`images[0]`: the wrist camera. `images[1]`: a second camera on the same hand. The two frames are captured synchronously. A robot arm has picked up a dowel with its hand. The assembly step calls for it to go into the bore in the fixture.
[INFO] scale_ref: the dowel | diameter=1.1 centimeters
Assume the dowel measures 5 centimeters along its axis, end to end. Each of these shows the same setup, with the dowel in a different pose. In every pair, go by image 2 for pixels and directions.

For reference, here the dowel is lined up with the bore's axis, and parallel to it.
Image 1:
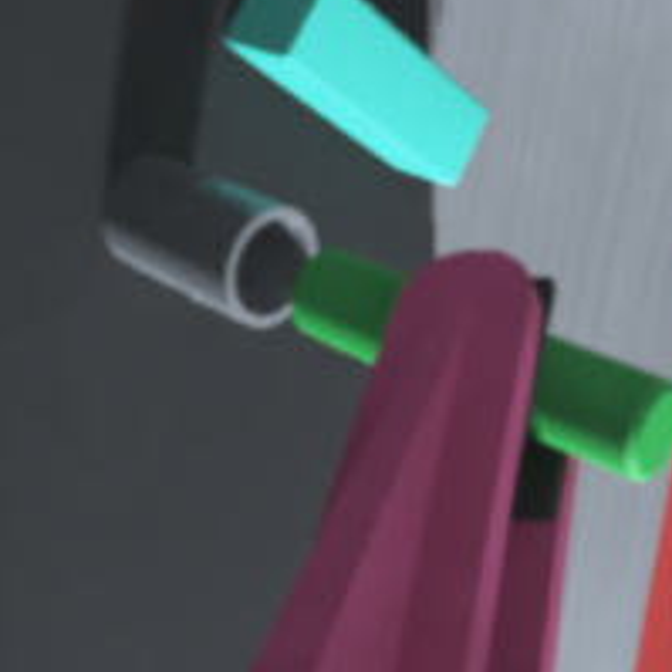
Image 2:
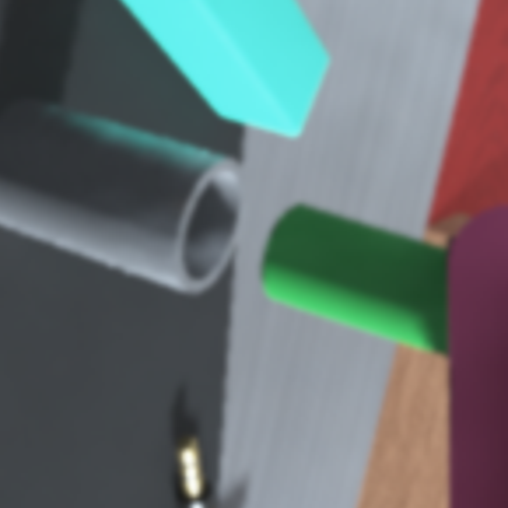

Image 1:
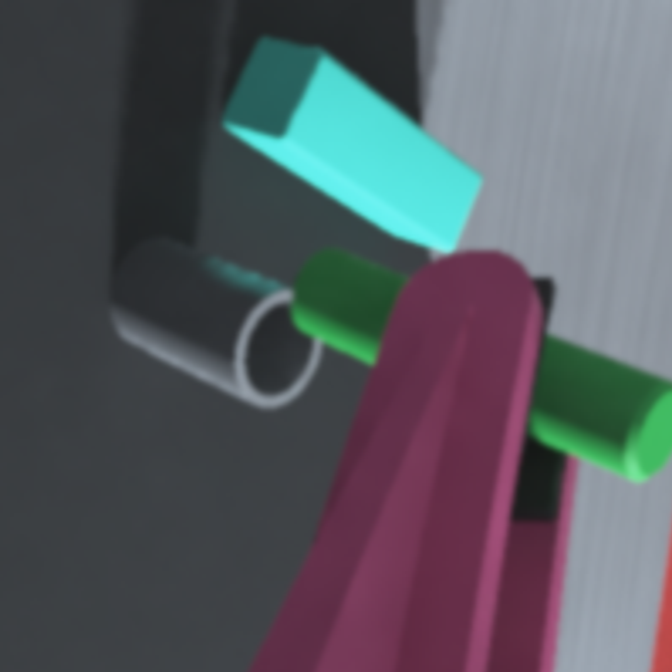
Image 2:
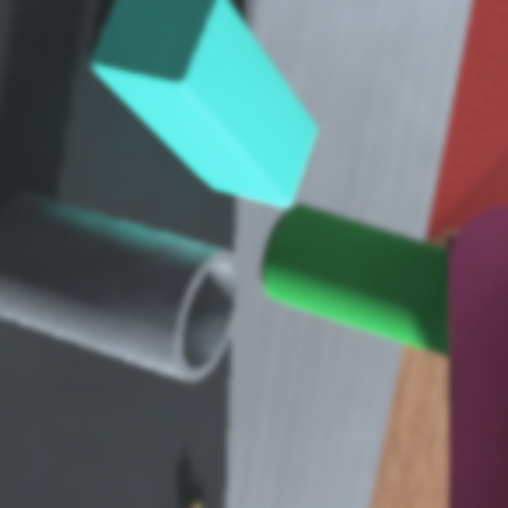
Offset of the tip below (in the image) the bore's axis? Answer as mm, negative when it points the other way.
-9.6
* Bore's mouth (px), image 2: [209, 316]
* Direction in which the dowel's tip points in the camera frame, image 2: [-0.90, -0.26, 0.35]
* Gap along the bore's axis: 8.0 mm

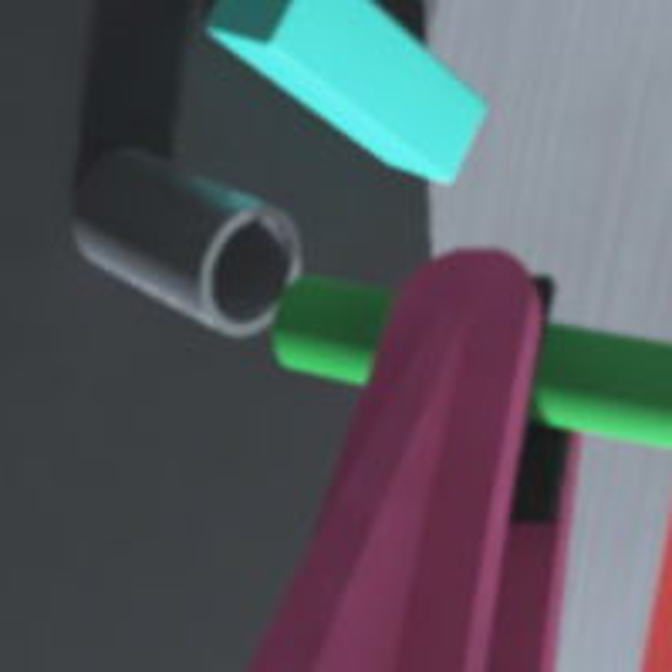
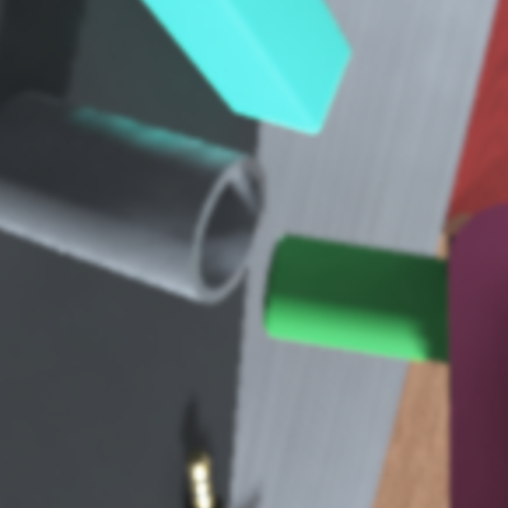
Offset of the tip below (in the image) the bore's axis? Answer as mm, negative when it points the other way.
3.9
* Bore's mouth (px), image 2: [230, 230]
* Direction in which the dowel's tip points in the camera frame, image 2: [-0.98, -0.15, 0.11]
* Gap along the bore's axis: 4.4 mm

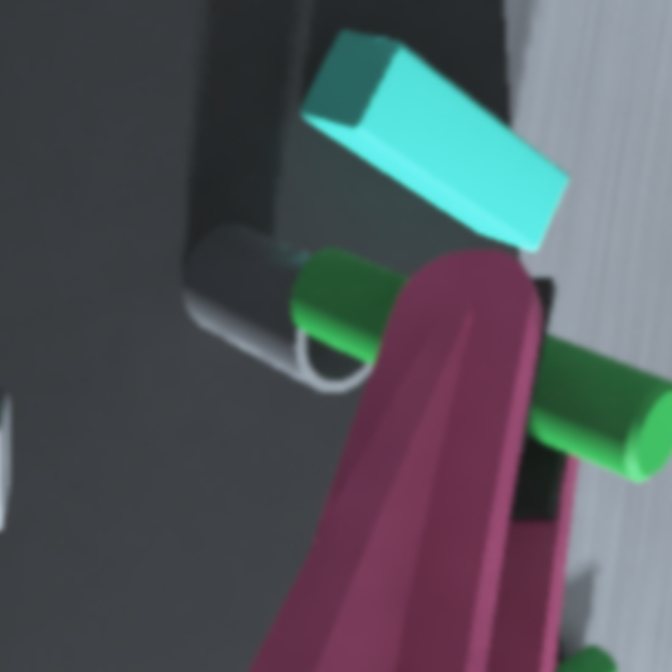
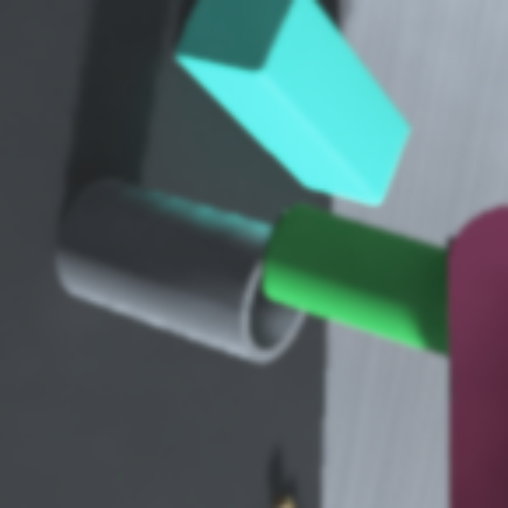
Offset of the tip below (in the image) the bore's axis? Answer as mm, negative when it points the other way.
-5.5
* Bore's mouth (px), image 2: [278, 298]
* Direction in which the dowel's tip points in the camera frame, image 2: [-0.90, -0.26, 0.35]
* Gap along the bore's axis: 3.3 mm
